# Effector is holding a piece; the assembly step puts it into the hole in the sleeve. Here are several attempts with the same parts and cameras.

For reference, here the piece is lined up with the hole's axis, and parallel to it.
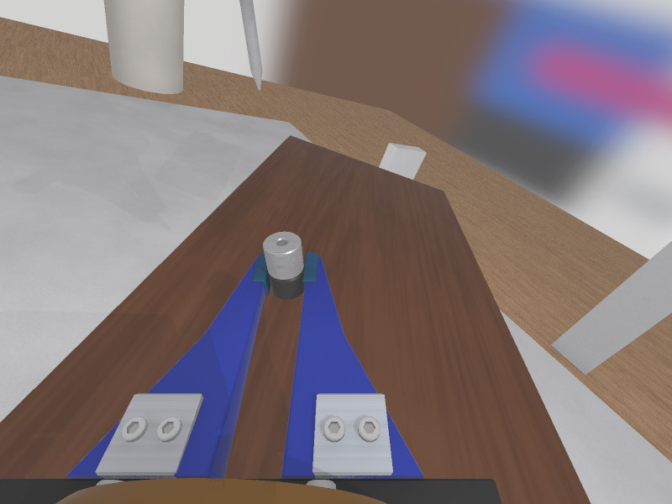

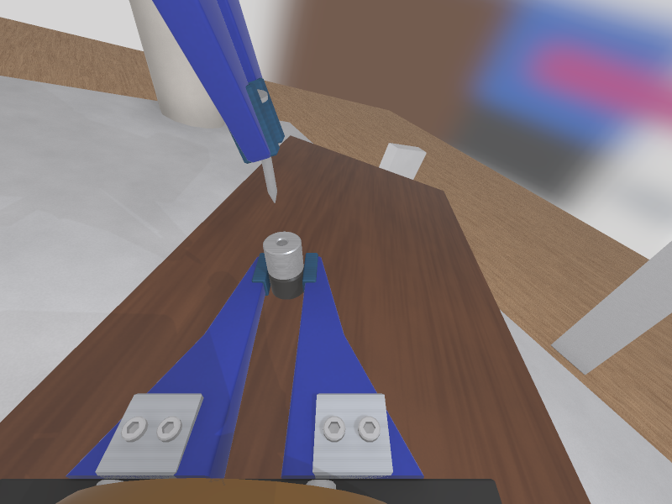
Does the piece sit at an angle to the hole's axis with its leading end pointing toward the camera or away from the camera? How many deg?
away, 9 degrees

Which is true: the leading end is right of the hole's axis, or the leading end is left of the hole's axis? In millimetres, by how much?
left, 0.5 mm

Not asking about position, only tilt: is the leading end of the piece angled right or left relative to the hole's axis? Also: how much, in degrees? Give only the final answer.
right, 2 degrees

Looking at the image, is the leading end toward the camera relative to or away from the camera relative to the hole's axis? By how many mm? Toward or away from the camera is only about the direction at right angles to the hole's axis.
toward, 1.1 mm
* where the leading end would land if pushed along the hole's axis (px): (280, 243)
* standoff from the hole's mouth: 16.5 mm

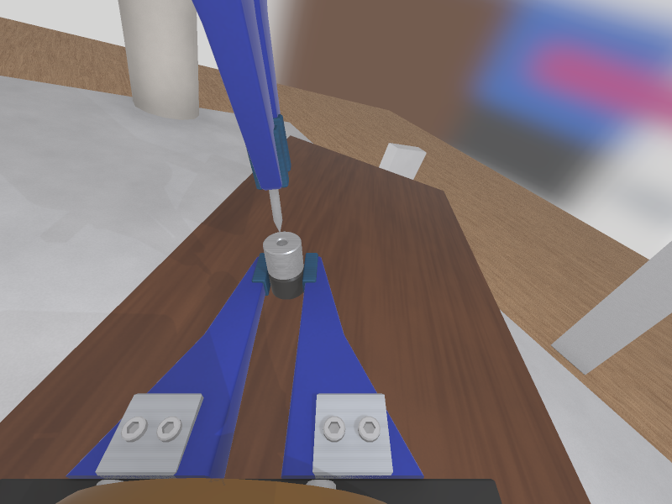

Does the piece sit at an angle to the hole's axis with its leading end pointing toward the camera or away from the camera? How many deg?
toward, 2 degrees

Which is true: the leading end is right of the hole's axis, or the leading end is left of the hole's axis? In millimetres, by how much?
left, 0.2 mm

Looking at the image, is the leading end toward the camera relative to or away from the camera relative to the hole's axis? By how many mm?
toward, 2.7 mm
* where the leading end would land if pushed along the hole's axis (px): (282, 246)
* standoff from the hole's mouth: 6.5 mm

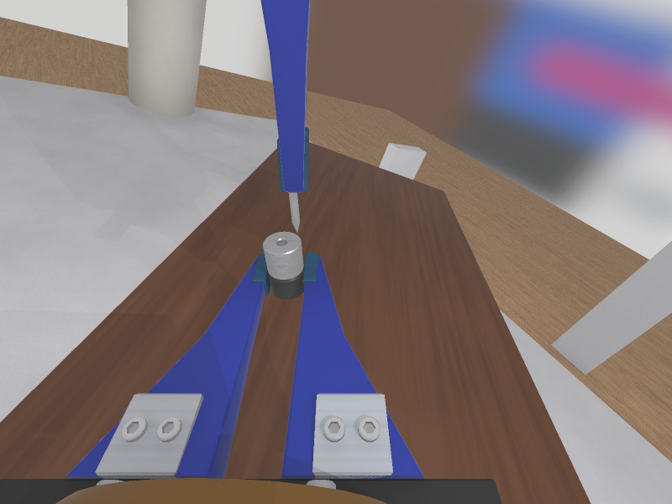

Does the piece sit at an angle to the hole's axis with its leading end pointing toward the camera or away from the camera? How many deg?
toward, 4 degrees

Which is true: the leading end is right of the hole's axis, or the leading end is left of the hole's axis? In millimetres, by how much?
right, 5.7 mm

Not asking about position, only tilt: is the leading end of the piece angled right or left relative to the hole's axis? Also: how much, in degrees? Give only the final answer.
0 degrees

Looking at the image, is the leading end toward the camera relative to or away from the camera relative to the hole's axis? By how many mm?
away, 3.3 mm
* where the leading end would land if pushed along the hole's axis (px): (297, 234)
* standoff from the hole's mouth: 1.2 mm

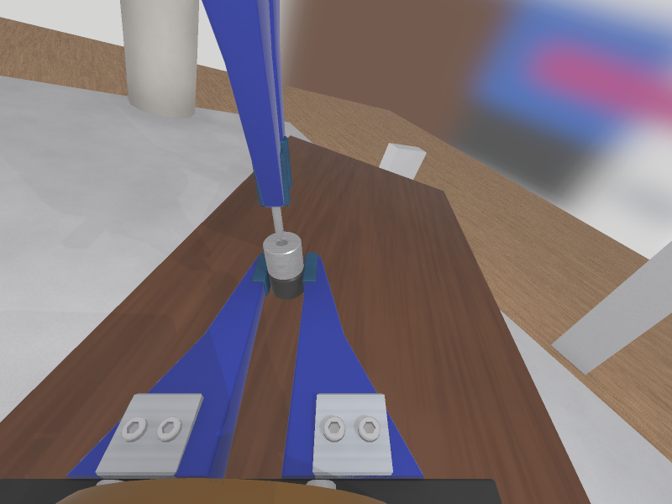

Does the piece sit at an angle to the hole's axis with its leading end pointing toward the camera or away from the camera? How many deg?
0 degrees

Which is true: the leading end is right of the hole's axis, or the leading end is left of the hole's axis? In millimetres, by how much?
left, 0.3 mm

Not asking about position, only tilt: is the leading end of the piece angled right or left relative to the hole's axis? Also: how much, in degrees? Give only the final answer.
0 degrees

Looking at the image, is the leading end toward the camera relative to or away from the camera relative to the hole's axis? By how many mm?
0.0 mm
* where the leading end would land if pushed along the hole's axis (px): (281, 242)
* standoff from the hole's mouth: 0.2 mm

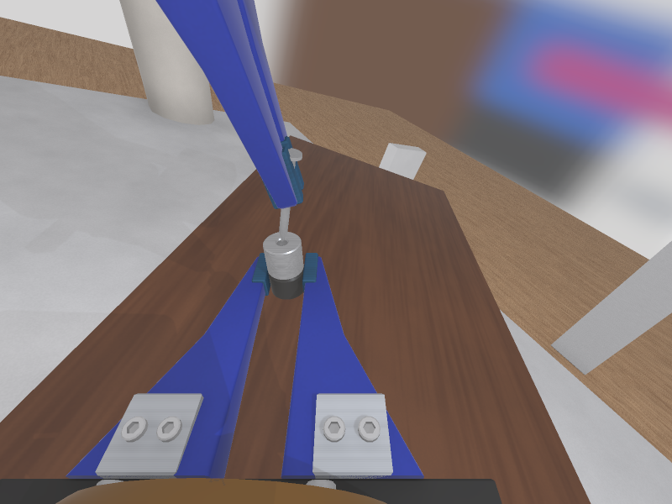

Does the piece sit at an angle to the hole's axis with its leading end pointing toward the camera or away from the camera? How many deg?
away, 5 degrees

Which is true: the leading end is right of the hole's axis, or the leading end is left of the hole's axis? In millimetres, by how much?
right, 0.1 mm

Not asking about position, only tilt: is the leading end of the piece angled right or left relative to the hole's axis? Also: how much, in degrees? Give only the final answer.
left, 11 degrees

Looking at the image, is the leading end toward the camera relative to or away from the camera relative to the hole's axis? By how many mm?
toward, 1.6 mm
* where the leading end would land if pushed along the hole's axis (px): (282, 244)
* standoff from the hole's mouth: 1.4 mm
